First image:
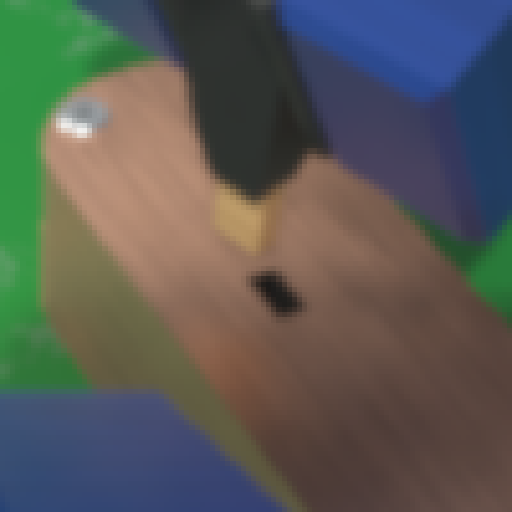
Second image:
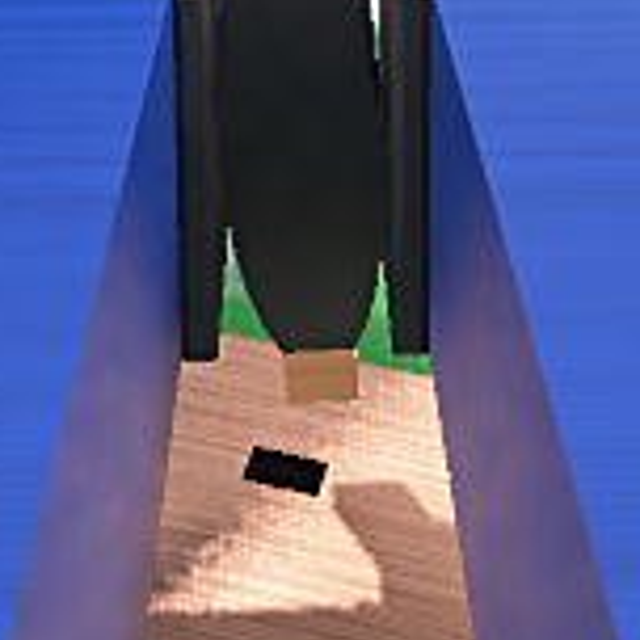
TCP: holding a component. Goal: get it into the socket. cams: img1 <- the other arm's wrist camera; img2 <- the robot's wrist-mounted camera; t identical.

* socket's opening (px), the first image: (277, 293)
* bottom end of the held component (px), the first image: (243, 235)
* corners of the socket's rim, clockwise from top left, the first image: (245, 277), (275, 267), (309, 308), (279, 319)
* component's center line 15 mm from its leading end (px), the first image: (264, 93)
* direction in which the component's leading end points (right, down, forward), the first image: [0.06, 0.62, 0.78]
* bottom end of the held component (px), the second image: (323, 390)
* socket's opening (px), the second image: (285, 471)
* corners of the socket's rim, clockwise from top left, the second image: (254, 445), (329, 462), (317, 497), (240, 479)
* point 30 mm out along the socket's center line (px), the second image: (273, 161)
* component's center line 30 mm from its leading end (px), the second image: (296, 45)
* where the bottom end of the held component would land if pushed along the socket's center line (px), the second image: (324, 444)
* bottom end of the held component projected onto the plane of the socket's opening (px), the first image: (236, 288)

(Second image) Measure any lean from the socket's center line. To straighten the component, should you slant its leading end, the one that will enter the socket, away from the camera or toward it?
away

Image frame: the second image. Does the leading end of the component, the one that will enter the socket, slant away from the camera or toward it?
toward

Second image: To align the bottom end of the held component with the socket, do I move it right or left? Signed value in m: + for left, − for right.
0.0026

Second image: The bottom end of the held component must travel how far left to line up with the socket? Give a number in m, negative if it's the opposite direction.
0.0026

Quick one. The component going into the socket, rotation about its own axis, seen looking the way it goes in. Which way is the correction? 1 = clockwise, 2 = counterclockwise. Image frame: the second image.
1

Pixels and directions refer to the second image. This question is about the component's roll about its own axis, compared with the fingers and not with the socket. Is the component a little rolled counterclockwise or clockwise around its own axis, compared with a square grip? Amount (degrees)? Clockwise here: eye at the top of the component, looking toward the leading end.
0°

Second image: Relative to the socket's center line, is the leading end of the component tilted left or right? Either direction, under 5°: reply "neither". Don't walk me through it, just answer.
neither

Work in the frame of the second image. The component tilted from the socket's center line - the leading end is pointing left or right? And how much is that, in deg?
right, 2°

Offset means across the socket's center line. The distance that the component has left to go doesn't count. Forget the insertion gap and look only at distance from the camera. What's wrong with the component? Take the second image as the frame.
Too far from the camera.

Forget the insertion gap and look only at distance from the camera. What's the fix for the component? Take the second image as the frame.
Move it toward the camera.

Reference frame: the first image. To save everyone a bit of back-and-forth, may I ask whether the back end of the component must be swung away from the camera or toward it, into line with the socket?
Away

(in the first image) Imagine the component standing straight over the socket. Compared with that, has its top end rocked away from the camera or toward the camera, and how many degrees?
Toward the camera, 3 degrees.
